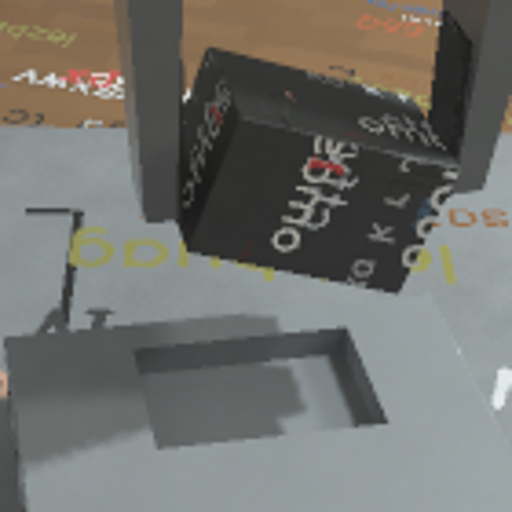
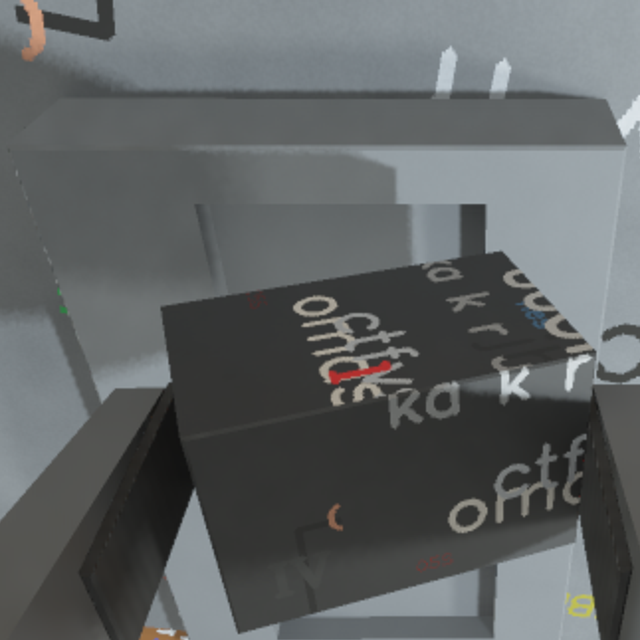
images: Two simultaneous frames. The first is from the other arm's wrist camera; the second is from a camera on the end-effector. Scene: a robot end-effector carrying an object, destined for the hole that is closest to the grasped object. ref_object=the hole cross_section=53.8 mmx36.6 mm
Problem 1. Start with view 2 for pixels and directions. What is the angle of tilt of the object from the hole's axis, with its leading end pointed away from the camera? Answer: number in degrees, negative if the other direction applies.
7
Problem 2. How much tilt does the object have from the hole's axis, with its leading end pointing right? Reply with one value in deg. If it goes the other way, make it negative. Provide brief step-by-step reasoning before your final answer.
Leading end at (351, 373)
30 mm back along its center line: (405, 488)
If it were straight, that would be at (329, 503)
The difference has a component of 71.8 px right
At about 7.65 px/mm, that's 71.8 / 7.65 = 9.4 mm
Its rear end leans asin(9.4 / 30) = 18° that way, so its leading end points left
=> -18
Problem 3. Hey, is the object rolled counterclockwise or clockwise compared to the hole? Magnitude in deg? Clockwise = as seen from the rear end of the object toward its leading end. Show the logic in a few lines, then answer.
Across its leading end, its midline runs from (187, 404) to (498, 344)
Matched to the hole, that would run from (187, 404) to (498, 344)
So it's rolled about 0°
=> 0 degrees
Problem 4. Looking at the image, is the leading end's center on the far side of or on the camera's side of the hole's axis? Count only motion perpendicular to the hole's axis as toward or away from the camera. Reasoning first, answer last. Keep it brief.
View 2: leading end at (351, 373), hole at (349, 293)
View 1: leading end at (276, 233), hole at (256, 385)
Let g be the gap along the axis, d the offset away from view 2's camera, and s the offset to the right in view 2
s ≈ 2.7 mm
In view 2 it looks 12.1 mm out along the axis: 0.5 g + 0.87 d - 0.01 s = 12.1
In view 1 it looks 34.1 mm out along the axis: 0.77 g - 0.64 d = 34.1
Solving: g = 37.8 mm, d = -7.8 mm
=> Camera's side
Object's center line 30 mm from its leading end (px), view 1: (328, 116)
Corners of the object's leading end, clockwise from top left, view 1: (159, 174), (356, 217), (398, 295), (186, 253)
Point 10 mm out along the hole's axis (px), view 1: (258, 352)
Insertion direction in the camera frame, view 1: [0.01, 0.77, 0.63]
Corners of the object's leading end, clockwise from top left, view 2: (160, 305), (501, 249), (497, 424), (211, 488)
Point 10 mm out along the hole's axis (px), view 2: (344, 319)
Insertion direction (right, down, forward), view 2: [-0.01, -0.67, 0.75]
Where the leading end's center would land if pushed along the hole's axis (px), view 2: (370, 261)
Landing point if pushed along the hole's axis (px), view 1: (269, 365)
